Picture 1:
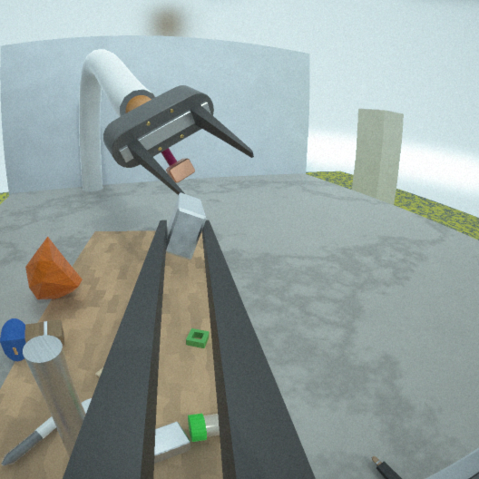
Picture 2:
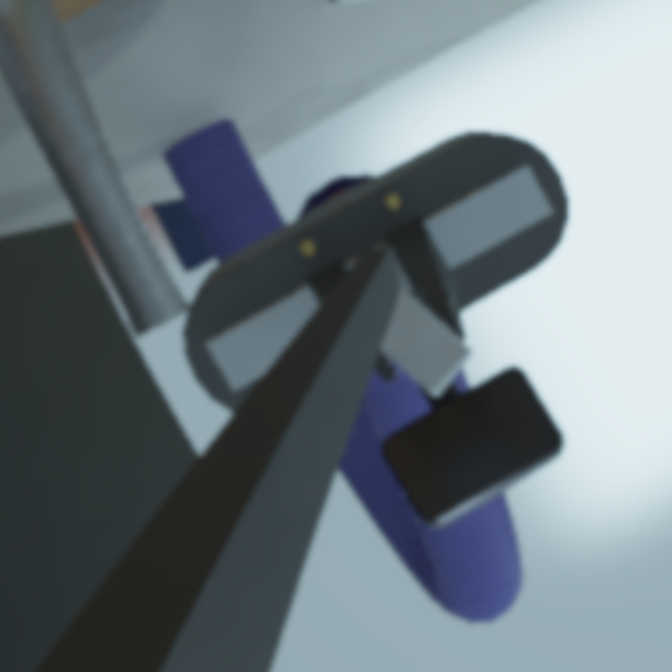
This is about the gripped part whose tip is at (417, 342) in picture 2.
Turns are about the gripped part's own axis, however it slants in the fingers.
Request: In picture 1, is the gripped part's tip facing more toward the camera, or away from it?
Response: Away
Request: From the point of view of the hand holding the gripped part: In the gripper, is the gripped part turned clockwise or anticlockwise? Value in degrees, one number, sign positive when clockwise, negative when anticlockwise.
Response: +20
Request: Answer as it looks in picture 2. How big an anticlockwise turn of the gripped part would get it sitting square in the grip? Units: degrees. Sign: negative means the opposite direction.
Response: -20
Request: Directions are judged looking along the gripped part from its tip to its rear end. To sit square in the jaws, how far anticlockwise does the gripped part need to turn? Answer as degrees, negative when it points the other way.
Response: -20
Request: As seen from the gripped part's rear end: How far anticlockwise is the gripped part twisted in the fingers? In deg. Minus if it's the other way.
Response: -20
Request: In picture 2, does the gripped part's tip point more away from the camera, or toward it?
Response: Toward
